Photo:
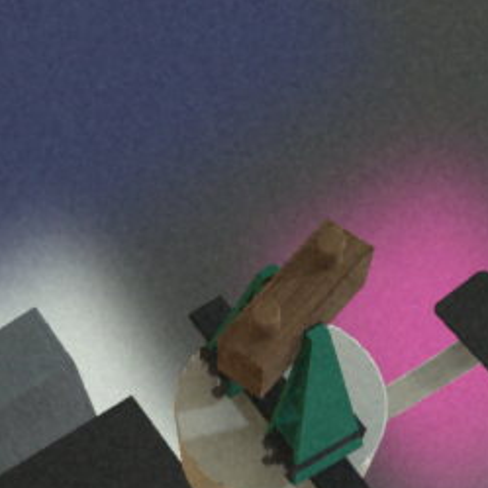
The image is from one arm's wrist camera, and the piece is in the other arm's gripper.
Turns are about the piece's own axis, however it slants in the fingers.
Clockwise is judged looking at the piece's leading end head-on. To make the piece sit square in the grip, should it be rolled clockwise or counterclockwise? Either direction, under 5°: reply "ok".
clockwise
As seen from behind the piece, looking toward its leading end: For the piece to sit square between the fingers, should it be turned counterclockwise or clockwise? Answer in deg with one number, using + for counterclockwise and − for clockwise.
17
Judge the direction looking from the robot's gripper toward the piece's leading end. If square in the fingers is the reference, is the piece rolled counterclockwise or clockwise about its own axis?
clockwise
